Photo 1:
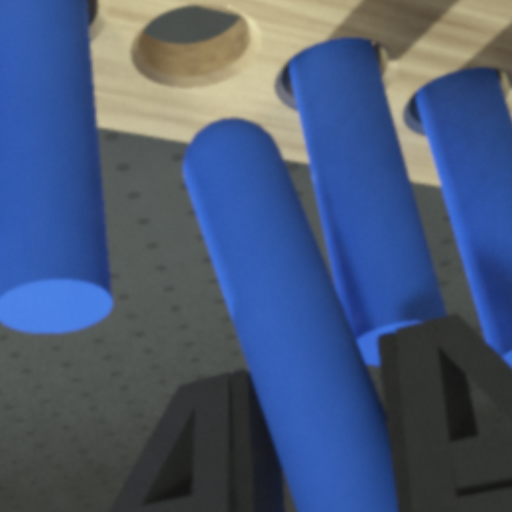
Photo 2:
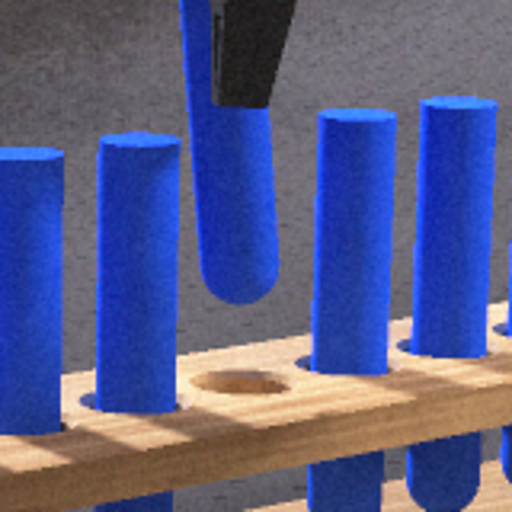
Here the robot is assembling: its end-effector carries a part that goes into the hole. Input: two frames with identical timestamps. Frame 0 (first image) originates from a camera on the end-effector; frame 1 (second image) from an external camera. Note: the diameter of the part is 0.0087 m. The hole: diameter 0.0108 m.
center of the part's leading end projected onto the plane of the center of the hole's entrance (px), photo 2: (240, 383)
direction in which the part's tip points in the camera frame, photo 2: [0.10, 0.91, 0.40]
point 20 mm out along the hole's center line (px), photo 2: (249, 205)

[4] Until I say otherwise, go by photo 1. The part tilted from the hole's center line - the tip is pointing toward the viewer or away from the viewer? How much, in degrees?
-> toward, 2 degrees
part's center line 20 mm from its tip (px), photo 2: (229, 129)
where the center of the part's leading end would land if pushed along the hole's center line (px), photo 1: (205, 47)
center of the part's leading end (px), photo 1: (218, 127)
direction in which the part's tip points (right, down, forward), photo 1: [-0.27, -0.80, 0.54]
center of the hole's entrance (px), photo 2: (244, 382)

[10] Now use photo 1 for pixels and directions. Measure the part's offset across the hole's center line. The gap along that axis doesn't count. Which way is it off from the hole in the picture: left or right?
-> Right
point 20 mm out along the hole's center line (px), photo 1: (224, 231)
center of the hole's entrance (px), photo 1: (196, 48)

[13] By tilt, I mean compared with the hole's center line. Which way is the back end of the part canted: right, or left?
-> It's canted right.

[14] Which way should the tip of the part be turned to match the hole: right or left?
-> Right
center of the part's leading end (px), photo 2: (242, 302)
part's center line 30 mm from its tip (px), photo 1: (336, 446)
